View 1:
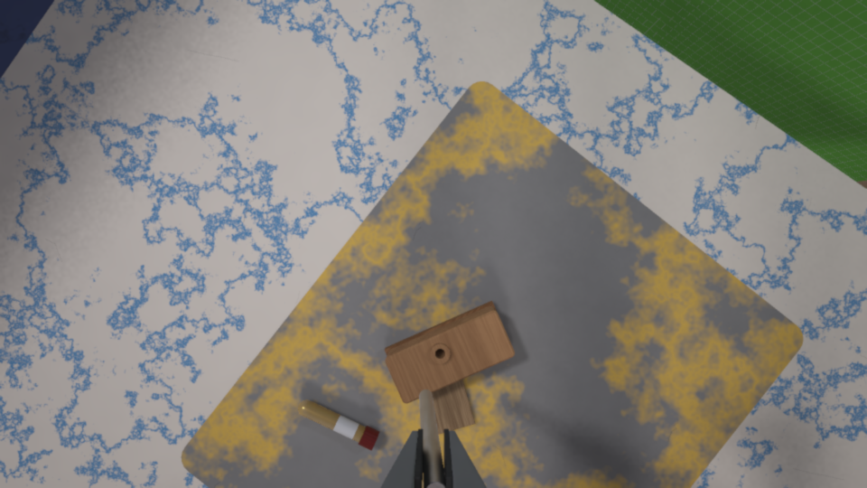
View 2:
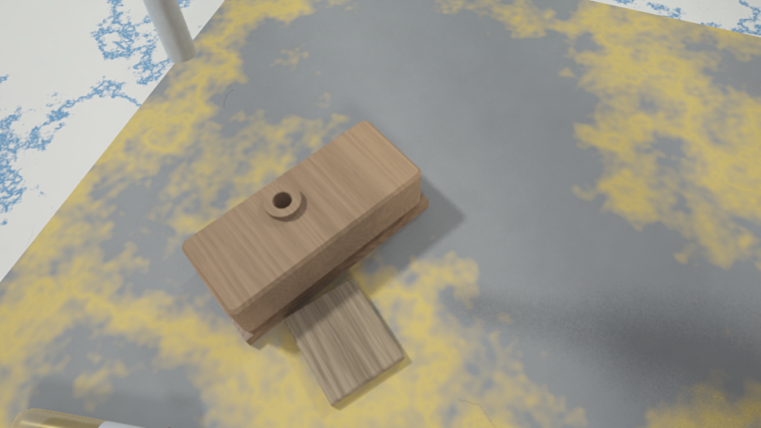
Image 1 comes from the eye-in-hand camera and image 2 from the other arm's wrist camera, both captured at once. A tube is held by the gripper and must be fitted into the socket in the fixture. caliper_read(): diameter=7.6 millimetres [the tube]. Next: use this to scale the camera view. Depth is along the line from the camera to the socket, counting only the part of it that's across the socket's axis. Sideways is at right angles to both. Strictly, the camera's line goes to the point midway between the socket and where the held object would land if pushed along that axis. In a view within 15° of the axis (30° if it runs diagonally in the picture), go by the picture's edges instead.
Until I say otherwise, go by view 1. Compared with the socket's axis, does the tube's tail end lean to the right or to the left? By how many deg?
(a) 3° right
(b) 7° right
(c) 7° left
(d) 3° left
a

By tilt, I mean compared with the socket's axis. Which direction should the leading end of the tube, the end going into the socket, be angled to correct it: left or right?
right

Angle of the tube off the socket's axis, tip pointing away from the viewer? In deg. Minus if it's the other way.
4

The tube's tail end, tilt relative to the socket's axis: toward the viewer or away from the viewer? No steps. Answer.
Toward
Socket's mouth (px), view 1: [440, 353]
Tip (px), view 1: [425, 396]
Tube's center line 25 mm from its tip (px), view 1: [427, 412]
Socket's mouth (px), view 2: [282, 200]
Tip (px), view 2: [182, 53]
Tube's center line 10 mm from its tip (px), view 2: [168, 21]
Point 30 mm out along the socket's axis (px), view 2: [264, 157]
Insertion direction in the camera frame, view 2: [0.04, 0.48, 0.87]
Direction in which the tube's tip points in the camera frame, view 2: [0.01, 0.55, 0.84]
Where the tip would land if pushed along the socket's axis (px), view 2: [259, 206]
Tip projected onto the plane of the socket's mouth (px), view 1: [427, 353]

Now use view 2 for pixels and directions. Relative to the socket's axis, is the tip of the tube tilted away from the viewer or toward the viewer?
Toward

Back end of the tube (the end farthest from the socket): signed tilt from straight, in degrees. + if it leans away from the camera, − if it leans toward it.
3°

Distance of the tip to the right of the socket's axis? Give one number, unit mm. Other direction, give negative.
-9.4

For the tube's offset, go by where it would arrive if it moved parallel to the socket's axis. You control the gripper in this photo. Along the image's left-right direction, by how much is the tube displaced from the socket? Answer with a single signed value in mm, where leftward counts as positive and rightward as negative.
+9.4 mm
